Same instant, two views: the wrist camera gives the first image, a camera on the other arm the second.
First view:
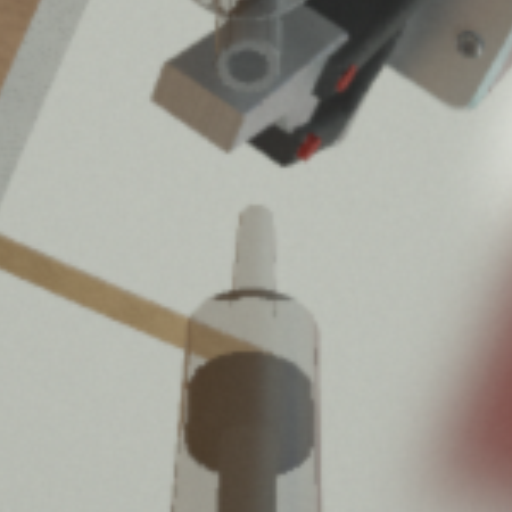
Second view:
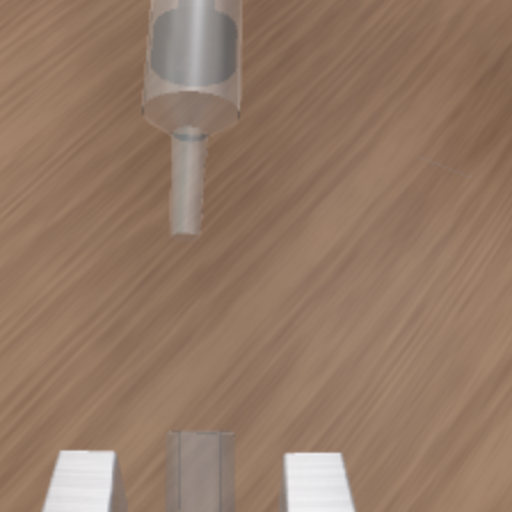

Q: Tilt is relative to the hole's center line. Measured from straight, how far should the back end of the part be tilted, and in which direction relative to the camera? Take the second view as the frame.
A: 2.1°, toward the camera
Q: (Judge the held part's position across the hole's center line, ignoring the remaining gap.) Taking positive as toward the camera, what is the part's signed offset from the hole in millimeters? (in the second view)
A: +1.6 mm
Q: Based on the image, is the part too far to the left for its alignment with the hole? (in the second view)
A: Yes
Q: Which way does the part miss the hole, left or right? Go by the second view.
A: left
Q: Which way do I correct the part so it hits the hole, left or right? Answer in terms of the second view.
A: right
